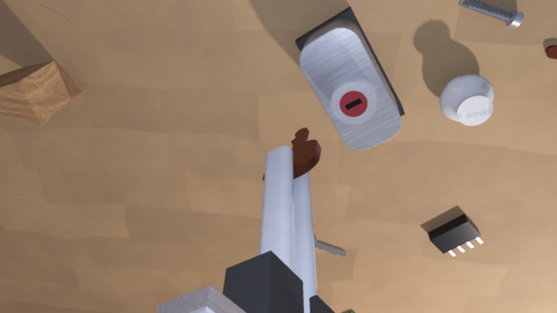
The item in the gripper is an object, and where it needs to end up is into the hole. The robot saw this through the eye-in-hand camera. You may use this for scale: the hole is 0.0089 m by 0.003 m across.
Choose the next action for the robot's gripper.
Move the object 25.1 mm to the right and 17.7 mm nearer to the camera. Then push it straight in.
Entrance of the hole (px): (353,104)
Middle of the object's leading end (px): (301,131)
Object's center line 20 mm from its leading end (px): (297,146)
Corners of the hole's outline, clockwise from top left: (344,105), (359,97), (362,102), (347,110)
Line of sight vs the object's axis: 23°
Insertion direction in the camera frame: [0.17, -0.45, 0.88]
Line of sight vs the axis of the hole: 19°
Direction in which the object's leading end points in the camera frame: [0.17, -0.44, 0.88]
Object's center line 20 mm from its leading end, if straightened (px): (297,146)
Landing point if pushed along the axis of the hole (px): (302,127)
